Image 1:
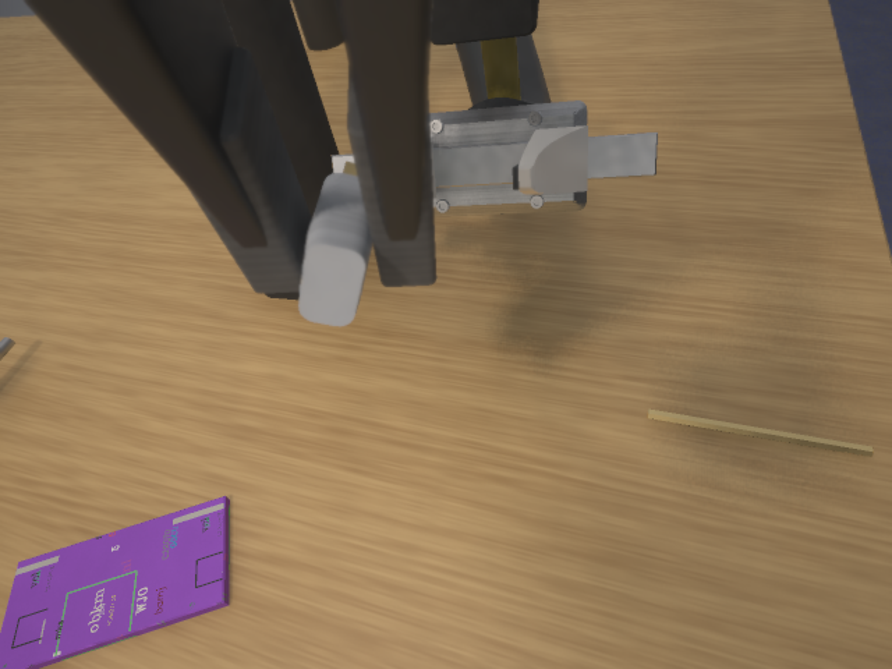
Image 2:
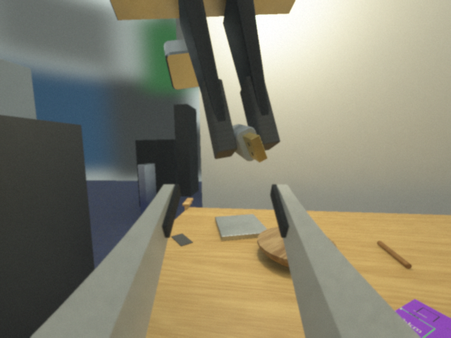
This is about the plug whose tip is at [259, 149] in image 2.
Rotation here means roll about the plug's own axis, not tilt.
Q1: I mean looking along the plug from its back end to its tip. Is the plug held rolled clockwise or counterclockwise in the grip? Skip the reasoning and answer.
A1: Clockwise

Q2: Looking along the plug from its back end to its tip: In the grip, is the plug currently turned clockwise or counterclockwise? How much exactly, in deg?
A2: 17° clockwise

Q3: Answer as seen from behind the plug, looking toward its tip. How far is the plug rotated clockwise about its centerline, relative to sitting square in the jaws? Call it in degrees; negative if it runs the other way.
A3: +17

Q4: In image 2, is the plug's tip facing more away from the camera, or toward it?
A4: Toward
